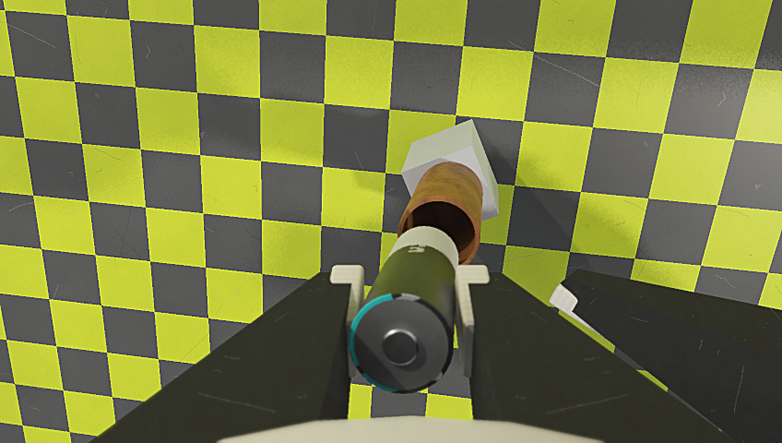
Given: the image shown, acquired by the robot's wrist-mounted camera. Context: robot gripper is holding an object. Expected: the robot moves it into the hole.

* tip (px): (424, 258)
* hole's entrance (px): (438, 236)
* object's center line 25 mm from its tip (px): (417, 283)
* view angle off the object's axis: 14°
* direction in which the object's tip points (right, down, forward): [0.12, -0.17, 0.98]
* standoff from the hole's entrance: 7.6 mm
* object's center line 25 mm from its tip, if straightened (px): (414, 294)
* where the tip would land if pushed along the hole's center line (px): (427, 249)
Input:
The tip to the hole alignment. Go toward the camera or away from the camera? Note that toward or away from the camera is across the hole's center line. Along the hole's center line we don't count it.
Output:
toward
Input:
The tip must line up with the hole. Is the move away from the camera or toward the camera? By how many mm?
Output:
toward, 4.7 mm
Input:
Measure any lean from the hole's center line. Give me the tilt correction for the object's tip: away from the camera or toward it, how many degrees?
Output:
Toward the camera, 7°
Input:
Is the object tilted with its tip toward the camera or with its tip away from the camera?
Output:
It's tilted 7° with its tip away from the camera.
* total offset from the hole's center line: 5.1 mm
